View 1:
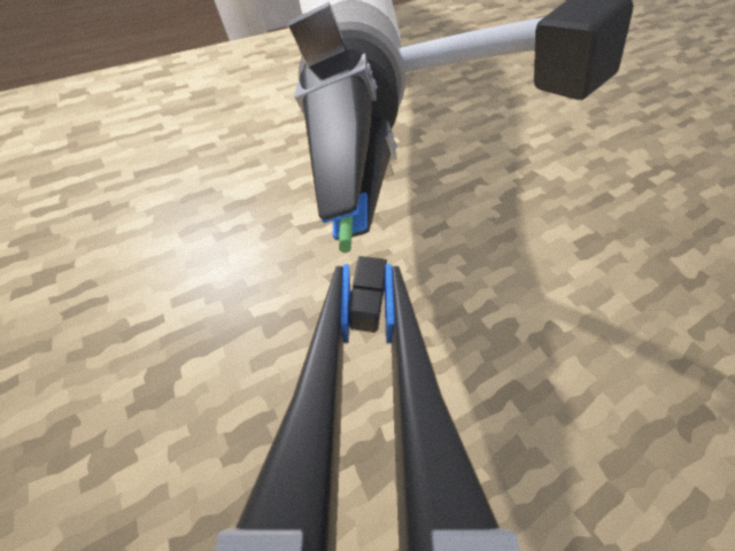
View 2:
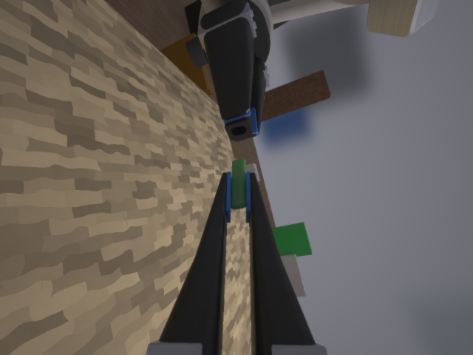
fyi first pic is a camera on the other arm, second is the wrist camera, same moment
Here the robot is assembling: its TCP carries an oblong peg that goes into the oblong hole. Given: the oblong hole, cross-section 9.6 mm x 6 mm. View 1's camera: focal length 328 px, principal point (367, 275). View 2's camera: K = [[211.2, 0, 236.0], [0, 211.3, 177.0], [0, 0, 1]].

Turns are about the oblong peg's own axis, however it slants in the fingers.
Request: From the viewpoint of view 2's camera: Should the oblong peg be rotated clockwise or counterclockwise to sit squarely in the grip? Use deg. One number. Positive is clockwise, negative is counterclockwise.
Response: 27
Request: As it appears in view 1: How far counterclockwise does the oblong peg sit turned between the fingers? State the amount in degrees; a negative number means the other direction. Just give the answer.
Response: -27
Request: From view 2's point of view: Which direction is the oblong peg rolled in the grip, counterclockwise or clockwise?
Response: counterclockwise
